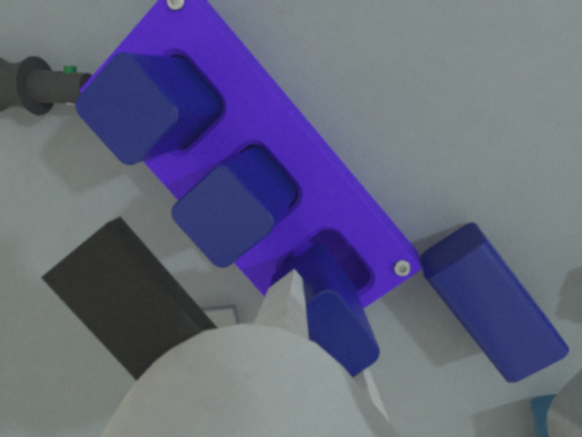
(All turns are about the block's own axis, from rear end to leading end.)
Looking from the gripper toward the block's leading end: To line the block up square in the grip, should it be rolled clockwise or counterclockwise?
counterclockwise

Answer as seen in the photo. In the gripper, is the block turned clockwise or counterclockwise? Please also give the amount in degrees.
clockwise, 2°

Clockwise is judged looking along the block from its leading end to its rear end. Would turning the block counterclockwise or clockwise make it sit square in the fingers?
clockwise
